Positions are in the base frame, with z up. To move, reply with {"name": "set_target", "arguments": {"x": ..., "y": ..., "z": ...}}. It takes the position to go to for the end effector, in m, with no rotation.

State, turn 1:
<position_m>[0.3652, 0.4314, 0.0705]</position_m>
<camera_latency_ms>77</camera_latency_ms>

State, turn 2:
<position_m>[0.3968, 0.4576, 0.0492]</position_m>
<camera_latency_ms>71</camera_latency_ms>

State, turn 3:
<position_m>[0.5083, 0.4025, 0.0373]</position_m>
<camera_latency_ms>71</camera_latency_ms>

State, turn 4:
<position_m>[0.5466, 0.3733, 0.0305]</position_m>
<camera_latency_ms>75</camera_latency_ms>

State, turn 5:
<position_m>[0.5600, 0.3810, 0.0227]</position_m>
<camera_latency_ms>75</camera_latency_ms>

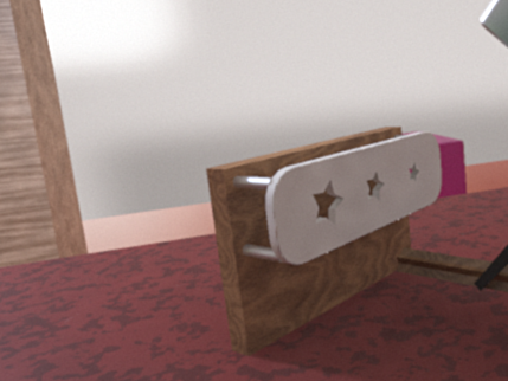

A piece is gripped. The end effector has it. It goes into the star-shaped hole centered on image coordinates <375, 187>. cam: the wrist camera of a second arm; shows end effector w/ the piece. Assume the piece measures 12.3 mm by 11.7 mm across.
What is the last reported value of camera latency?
75 ms
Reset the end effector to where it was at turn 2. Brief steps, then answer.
Now at [0.5600, 0.3810, 0.0227]
Move by [-0.1632, 0.0766, 0.0265]
x: 0.5600 - 0.1632 = 0.3968
y: 0.3810 + 0.0766 = 0.4576
z: 0.0227 + 0.0265 = 0.0492
Final answer: {"name": "set_target", "arguments": {"x": 0.3968, "y": 0.4576, "z": 0.0492}}
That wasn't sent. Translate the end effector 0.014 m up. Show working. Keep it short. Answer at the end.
Now at [0.5600, 0.3810, 0.0227]
Move by [0.0000, 0.0000, 0.0140]
x: 0.5600 + 0.0000 = 0.5600
y: 0.3810 + 0.0000 = 0.3810
z: 0.0227 + 0.0140 = 0.0367
Final answer: {"name": "set_target", "arguments": {"x": 0.5600, "y": 0.3810, "z": 0.0367}}
